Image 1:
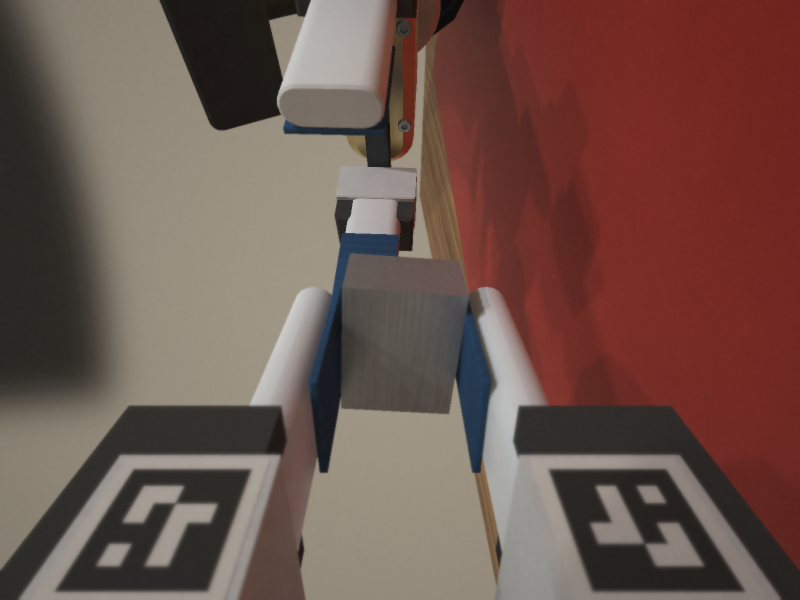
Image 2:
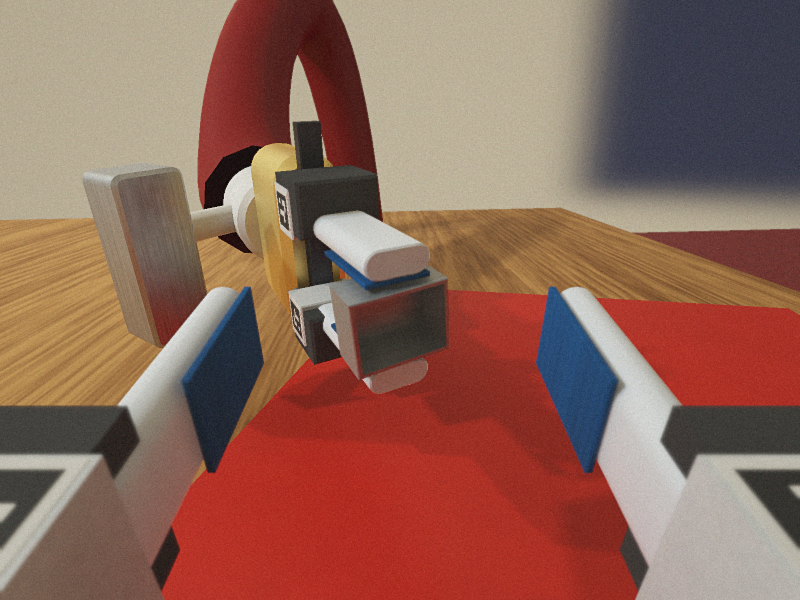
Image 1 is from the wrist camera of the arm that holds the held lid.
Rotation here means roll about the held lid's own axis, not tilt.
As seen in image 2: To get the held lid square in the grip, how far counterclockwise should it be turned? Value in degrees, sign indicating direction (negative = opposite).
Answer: -4
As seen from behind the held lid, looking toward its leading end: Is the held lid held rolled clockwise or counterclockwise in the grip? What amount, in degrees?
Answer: Clockwise, 4°
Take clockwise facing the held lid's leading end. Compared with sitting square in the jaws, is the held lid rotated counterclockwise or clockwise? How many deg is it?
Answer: Counterclockwise, 4°
